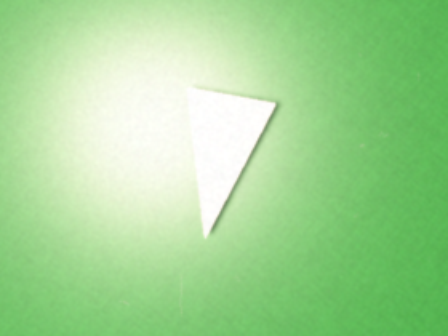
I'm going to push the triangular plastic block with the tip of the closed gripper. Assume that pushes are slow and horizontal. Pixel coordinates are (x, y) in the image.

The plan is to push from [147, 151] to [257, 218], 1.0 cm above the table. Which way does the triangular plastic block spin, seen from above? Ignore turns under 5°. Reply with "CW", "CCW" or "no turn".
CCW
